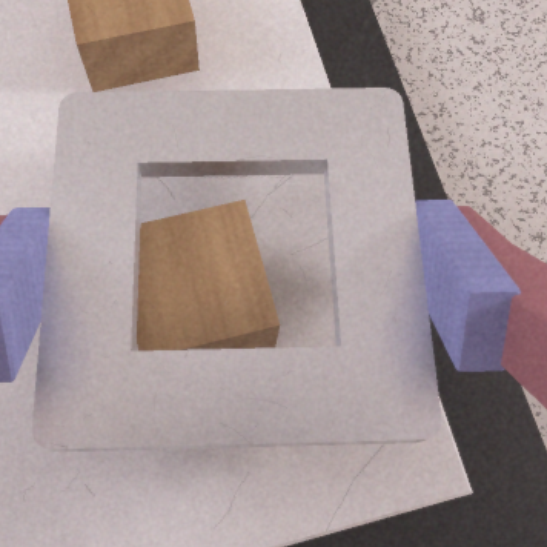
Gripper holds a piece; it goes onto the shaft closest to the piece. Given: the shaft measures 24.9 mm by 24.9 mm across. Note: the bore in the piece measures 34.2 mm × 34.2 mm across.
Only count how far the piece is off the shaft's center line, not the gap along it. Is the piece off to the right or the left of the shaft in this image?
The right
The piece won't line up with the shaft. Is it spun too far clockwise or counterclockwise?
It's spun 13° too far clockwise.
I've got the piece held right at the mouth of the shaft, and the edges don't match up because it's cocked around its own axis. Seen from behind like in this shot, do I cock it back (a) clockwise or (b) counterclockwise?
b
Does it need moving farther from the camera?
No.
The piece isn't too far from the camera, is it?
Yes, it is.
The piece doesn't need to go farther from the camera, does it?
No, it doesn't.
